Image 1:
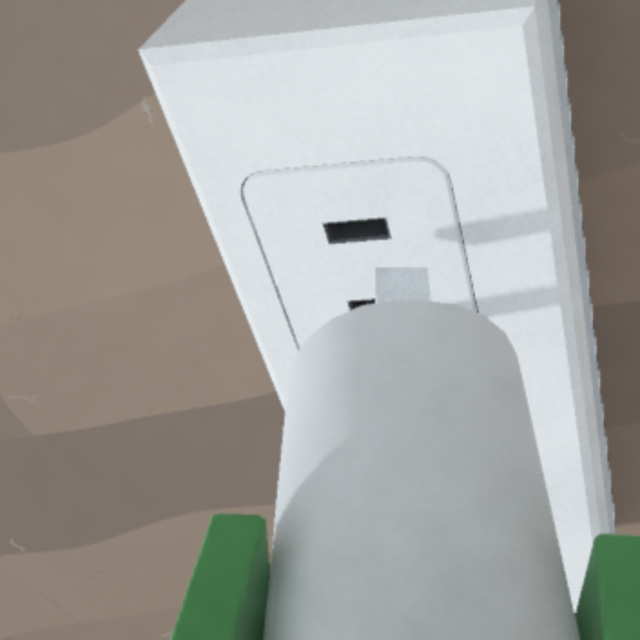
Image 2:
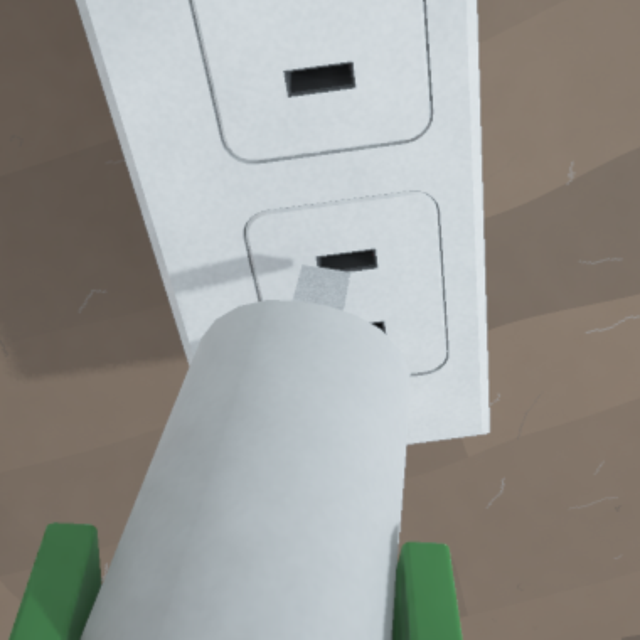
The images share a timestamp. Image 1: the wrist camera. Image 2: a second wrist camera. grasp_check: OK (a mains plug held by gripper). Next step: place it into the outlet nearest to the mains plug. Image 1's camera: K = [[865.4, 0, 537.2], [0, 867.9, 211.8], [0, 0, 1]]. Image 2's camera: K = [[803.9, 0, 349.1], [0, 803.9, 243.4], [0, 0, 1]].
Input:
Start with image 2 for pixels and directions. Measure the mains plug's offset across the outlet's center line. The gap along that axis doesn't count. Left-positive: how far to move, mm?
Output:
-4 mm
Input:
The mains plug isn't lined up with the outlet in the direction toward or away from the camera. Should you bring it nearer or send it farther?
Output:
Farther
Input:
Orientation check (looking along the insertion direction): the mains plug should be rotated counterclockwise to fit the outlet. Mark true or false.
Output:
True
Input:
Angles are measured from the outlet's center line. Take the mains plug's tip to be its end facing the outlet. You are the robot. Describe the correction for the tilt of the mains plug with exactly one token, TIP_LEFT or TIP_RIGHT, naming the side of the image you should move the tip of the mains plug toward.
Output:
TIP_LEFT
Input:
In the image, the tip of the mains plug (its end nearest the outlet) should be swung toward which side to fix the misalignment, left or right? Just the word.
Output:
left
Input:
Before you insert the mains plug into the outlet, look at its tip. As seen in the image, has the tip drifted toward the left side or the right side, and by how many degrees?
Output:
The right side, 11 degrees
